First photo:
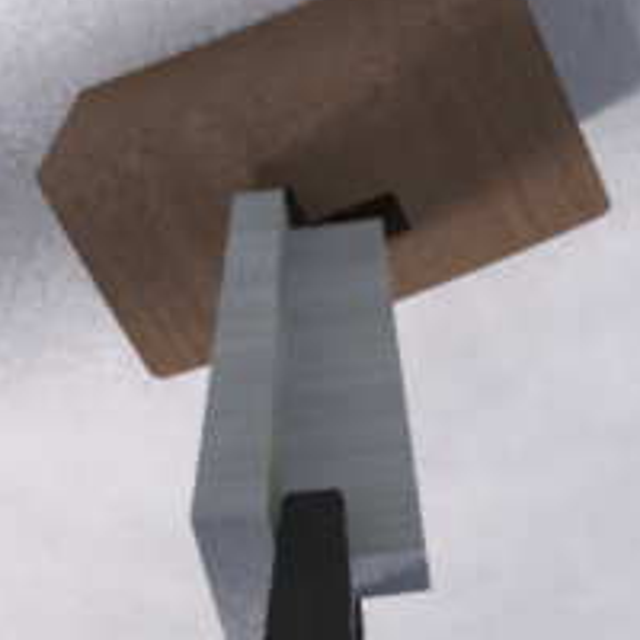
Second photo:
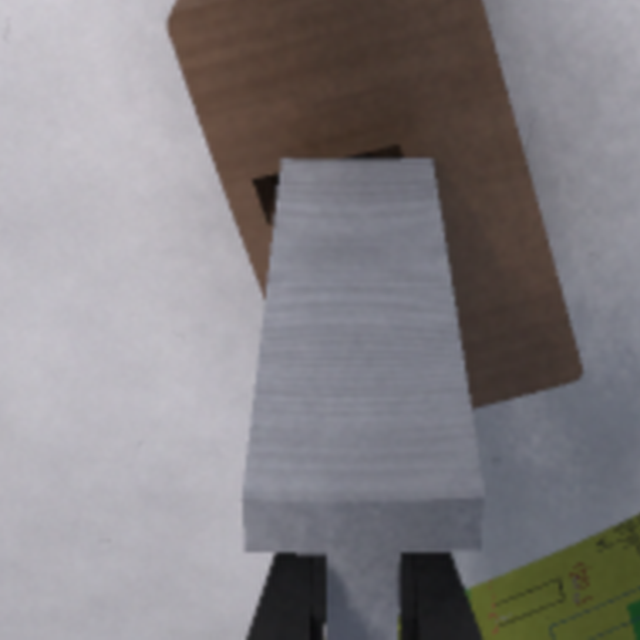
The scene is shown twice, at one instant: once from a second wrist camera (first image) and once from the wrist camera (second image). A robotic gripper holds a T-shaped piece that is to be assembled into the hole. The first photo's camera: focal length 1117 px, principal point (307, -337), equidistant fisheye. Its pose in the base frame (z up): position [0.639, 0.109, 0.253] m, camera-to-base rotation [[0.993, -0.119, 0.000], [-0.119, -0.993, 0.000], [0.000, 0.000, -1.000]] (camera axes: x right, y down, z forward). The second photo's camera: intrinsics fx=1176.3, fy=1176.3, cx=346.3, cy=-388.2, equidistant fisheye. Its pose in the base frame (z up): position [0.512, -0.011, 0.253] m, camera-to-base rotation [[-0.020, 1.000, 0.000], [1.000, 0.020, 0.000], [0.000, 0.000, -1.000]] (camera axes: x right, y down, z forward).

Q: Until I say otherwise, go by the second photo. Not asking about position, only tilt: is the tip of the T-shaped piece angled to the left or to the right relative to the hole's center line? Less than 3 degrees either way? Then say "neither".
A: neither

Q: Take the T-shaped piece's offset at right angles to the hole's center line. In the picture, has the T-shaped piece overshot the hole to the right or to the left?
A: It has overshot to the right.

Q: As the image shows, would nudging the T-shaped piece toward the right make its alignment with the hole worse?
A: Yes

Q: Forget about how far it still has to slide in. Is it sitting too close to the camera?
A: Yes

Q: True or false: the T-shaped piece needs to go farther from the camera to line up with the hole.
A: True

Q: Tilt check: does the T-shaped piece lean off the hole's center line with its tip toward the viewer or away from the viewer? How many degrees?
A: 0 degrees

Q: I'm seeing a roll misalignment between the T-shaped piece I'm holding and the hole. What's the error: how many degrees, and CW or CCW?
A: 16° CW

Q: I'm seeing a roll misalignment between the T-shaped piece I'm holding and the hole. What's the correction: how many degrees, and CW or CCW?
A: 16° CCW

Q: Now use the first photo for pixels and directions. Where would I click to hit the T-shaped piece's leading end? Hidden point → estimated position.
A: (314, 245)

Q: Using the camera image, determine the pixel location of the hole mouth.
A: (336, 235)

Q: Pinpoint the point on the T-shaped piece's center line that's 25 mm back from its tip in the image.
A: (315, 311)

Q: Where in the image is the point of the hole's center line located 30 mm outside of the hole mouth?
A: (340, 312)

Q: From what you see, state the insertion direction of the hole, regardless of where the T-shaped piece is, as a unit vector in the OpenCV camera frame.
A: [0.00, 0.00, 1.00]

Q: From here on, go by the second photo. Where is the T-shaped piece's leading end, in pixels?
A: (356, 222)

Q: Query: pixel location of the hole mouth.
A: (346, 224)

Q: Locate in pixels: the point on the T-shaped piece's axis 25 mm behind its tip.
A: (358, 291)

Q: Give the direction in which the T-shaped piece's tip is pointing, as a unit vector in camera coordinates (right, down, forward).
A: [0.00, 0.00, 1.00]

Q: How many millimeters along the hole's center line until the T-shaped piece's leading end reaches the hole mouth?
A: 6.7 mm

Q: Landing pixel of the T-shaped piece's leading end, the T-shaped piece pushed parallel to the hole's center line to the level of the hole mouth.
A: (356, 206)

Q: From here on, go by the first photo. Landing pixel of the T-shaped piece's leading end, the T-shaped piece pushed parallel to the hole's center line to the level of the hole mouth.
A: (314, 230)

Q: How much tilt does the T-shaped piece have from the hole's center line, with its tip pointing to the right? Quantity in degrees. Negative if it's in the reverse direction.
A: 0

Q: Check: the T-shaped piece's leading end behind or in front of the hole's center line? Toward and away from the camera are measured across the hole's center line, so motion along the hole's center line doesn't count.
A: in front

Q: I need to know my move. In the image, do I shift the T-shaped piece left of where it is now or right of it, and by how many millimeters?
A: Right of it, 4.4 mm

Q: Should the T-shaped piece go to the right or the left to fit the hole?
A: It should go to the right.
